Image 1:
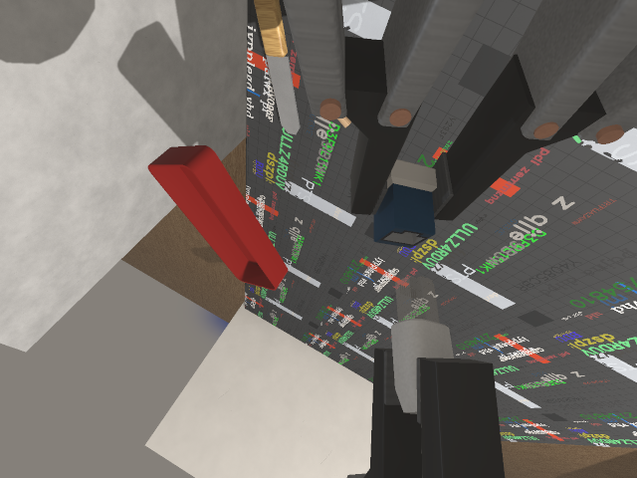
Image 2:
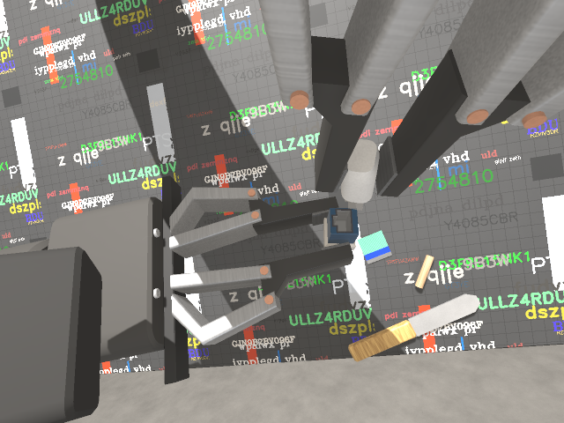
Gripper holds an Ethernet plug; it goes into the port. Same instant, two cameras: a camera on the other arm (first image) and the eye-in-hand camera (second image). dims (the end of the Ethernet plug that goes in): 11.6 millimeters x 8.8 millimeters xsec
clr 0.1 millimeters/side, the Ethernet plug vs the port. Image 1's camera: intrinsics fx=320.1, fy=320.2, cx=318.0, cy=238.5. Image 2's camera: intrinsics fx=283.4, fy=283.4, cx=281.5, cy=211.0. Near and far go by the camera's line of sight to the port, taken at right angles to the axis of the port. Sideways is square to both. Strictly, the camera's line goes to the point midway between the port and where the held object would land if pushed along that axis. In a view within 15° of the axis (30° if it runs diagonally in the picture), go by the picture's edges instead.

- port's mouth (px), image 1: [403, 238]
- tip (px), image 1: [414, 282]
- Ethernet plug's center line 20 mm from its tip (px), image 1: [421, 342]
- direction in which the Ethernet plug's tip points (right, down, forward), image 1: [0.05, -0.86, 0.51]
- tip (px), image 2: [357, 198]
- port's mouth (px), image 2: [344, 220]
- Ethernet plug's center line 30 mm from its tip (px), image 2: [359, 168]
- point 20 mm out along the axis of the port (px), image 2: [350, 204]
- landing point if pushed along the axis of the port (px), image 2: [352, 209]
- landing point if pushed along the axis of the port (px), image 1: [412, 245]
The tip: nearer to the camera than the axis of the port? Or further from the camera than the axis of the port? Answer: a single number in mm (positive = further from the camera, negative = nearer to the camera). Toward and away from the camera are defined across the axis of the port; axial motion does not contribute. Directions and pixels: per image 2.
7.6
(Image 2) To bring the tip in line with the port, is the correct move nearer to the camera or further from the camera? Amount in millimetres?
nearer, 7.6 mm
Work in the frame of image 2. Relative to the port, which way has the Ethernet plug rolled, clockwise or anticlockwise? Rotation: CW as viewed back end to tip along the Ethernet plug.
clockwise
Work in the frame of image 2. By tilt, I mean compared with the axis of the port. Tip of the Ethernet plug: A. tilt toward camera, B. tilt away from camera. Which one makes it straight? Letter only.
A
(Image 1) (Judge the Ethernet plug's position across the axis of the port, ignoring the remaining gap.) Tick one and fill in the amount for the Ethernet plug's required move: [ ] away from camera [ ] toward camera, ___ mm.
Toward camera, 7.3 mm
